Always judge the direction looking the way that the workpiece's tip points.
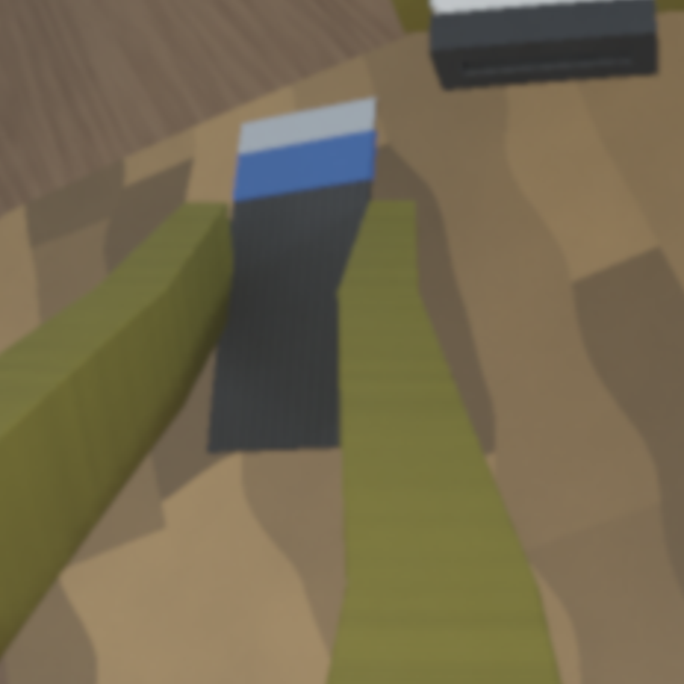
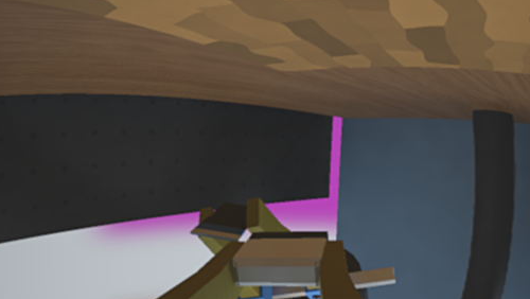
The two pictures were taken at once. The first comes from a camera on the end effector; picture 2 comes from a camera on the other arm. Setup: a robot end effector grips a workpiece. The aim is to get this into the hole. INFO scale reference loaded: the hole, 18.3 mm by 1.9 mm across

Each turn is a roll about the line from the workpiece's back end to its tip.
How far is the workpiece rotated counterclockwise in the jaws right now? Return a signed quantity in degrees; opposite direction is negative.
19
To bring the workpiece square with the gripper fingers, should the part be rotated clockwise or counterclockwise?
Clockwise
